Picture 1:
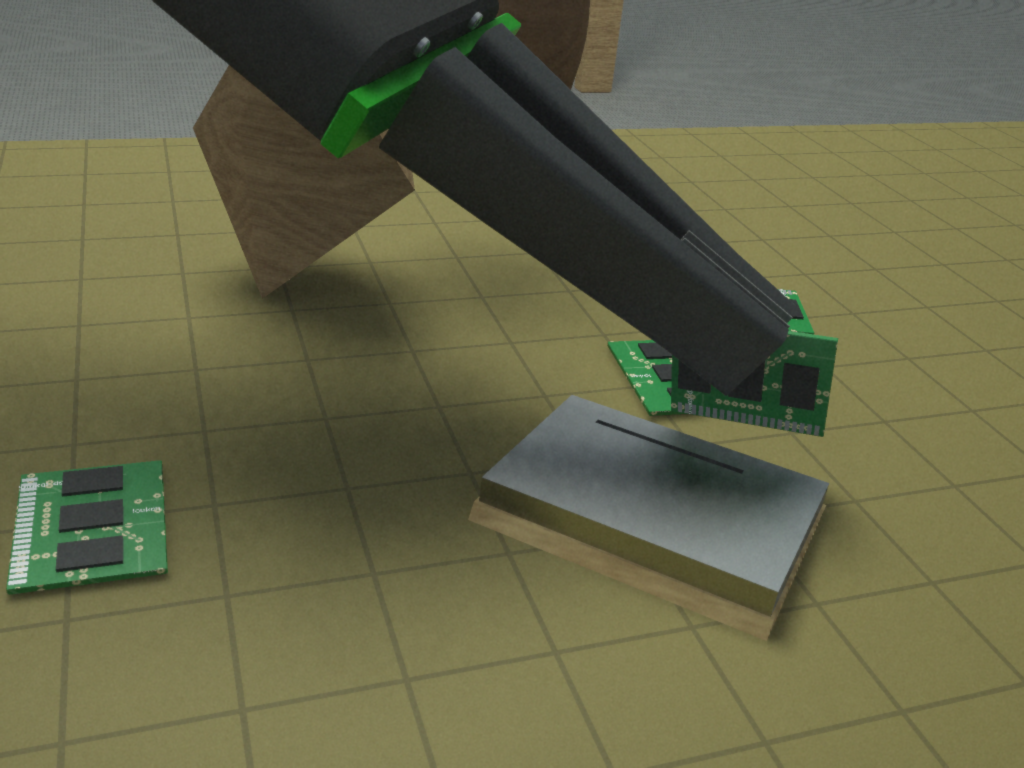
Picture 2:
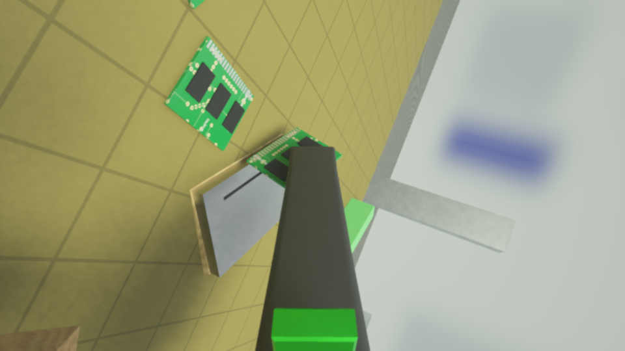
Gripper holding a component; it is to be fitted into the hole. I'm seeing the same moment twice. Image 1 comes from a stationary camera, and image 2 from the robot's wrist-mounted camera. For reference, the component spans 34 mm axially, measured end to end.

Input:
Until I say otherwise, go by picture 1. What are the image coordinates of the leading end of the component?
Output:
[745, 422]
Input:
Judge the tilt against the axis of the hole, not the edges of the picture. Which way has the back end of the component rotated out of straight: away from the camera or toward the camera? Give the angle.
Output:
Toward the camera, 15°
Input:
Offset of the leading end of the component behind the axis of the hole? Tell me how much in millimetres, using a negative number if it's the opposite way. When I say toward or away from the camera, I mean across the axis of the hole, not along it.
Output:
14
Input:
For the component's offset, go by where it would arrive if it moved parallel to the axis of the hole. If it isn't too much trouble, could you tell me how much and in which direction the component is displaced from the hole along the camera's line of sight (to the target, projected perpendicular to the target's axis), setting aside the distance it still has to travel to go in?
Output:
14 mm away from the camera
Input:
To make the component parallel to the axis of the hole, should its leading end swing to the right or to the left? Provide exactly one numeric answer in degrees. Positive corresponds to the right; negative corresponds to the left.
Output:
-8
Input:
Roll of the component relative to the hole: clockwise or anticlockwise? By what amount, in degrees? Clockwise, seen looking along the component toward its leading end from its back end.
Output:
7 degrees anticlockwise
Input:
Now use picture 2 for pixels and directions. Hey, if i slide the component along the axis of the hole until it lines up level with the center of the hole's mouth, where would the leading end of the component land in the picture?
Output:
[265, 141]
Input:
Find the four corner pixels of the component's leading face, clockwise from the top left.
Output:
[246, 159], [296, 126], [296, 129], [246, 161]
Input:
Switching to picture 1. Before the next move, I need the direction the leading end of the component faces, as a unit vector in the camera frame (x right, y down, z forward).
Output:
[0.08, 0.76, 0.64]
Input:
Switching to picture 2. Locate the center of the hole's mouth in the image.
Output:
[250, 180]
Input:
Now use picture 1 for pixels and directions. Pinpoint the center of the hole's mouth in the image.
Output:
[667, 445]
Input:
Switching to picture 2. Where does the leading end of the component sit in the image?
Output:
[273, 143]
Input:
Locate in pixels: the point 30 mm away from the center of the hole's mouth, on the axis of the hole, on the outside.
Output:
[295, 194]
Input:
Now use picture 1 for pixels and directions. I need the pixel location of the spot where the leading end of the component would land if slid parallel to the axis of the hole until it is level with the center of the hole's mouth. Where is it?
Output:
[741, 438]
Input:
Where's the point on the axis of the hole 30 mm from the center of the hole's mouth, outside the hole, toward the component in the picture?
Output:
[689, 348]
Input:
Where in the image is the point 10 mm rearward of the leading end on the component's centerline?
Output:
[748, 395]
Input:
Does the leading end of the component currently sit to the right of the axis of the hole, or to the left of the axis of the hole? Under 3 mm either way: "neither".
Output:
Right
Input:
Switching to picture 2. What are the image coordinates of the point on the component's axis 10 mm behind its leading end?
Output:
[286, 151]
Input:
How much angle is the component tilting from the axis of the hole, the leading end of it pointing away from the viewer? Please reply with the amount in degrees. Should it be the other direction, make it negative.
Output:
-6
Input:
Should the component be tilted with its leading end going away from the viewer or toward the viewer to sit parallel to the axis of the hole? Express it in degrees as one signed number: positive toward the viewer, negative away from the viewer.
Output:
-6
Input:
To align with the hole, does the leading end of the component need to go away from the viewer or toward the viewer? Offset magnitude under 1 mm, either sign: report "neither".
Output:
Toward
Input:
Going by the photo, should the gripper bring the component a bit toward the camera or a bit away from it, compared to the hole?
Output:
A bit toward the camera, 4 mm.
